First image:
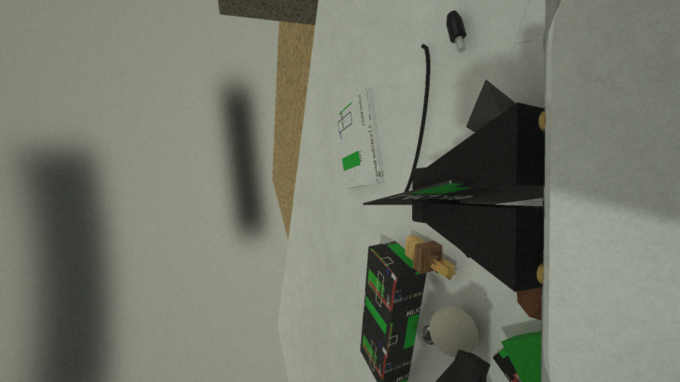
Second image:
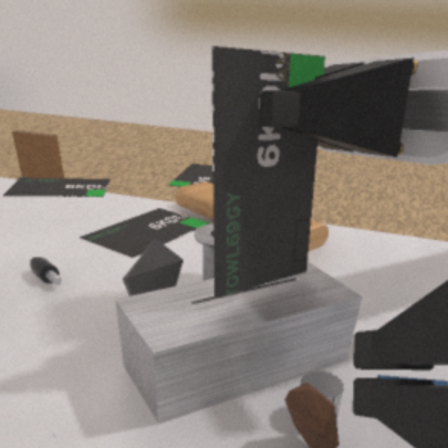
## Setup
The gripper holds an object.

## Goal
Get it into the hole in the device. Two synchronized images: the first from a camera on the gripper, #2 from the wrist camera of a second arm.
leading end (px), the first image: (536, 197)
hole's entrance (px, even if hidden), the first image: (530, 188)
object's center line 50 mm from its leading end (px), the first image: (464, 196)
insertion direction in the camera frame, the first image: [0.92, -0.11, 0.37]
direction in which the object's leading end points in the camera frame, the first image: [0.91, 0.02, 0.41]
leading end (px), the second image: (263, 283)
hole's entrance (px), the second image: (247, 290)
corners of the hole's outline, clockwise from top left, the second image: (193, 301), (294, 278), (296, 279), (195, 303)
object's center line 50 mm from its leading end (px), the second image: (268, 161)
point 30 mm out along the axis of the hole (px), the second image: (251, 224)
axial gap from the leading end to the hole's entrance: 4.0 mm
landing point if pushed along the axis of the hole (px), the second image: (263, 291)
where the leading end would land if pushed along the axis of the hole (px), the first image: (541, 196)
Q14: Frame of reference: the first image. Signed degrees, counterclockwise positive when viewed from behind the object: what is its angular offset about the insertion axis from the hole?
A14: +9
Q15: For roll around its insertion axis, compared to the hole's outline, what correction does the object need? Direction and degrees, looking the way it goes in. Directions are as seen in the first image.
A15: Clockwise 9°
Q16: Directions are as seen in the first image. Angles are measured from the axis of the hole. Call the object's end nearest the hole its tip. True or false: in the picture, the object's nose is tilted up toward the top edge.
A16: False
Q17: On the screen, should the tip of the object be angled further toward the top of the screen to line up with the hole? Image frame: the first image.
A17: Yes
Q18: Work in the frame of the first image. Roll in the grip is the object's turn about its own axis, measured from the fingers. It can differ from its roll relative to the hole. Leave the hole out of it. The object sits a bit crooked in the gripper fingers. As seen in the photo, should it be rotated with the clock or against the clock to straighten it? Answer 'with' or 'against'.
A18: with
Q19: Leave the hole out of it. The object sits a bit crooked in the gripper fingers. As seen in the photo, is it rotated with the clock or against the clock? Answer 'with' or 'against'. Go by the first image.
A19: against
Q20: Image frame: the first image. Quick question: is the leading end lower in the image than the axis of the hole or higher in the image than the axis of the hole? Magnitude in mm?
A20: lower, 5.3 mm
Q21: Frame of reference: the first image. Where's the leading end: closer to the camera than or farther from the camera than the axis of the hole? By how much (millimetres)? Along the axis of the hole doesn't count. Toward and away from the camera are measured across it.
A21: closer, 4.6 mm
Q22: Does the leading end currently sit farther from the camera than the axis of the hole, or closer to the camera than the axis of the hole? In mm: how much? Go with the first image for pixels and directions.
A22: closer, 4.6 mm
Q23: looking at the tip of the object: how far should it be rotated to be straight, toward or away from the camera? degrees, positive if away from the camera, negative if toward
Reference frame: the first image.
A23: -4°
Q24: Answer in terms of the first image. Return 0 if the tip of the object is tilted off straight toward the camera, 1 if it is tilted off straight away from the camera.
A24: 1
